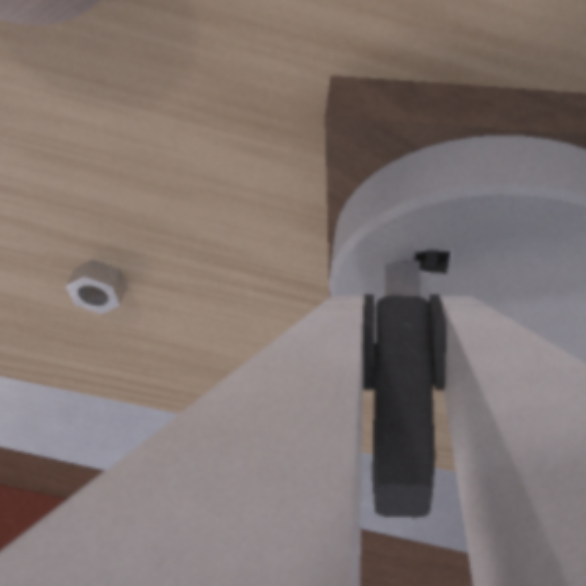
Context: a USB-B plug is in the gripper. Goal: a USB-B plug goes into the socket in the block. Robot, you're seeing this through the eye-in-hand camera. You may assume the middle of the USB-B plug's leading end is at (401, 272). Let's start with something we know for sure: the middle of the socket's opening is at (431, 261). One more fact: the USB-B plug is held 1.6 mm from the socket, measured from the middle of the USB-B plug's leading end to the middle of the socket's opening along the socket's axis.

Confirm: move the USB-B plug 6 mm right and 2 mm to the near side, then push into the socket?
No. Swing the USB-B plug's rear end 3° left and 5° to the far side, pivoting on its tip. Then make that move, and push it straight in.
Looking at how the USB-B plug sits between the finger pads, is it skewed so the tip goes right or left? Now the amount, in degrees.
Right, 1°
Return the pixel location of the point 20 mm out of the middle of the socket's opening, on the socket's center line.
(429, 340)
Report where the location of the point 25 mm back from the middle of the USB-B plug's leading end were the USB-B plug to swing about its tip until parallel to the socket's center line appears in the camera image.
(396, 374)
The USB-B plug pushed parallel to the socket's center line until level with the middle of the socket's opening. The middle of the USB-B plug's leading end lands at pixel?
(402, 266)
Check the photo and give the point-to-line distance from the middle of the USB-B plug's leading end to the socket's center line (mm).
7 mm
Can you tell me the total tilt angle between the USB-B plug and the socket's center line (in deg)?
5°
